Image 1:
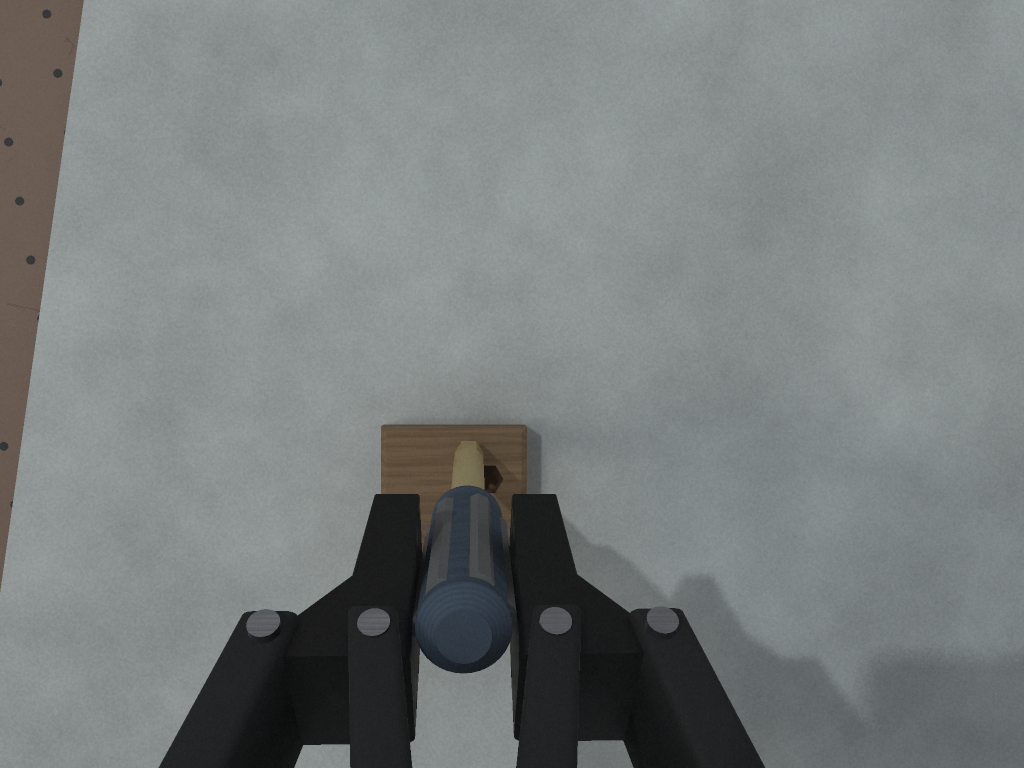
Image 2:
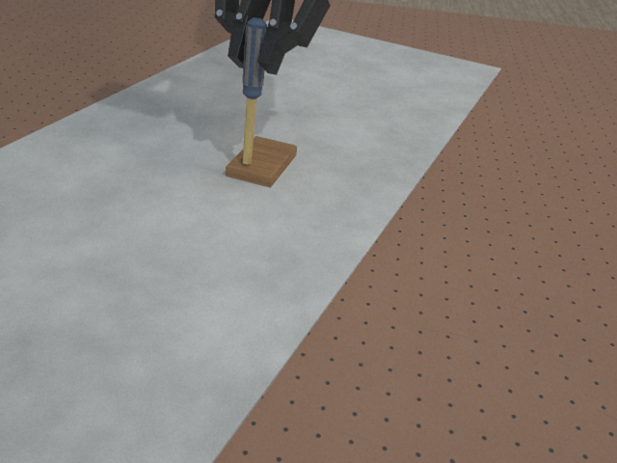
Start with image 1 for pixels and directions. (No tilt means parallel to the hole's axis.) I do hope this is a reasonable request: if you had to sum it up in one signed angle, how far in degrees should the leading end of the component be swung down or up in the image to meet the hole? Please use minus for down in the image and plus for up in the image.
-9°
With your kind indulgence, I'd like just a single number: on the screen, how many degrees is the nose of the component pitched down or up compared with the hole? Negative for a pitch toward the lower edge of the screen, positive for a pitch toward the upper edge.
+9°
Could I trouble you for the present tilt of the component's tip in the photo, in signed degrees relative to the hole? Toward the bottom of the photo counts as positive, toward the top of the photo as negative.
-9°
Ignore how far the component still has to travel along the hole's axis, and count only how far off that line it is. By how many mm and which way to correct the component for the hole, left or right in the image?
4.8 mm right
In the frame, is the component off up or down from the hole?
up
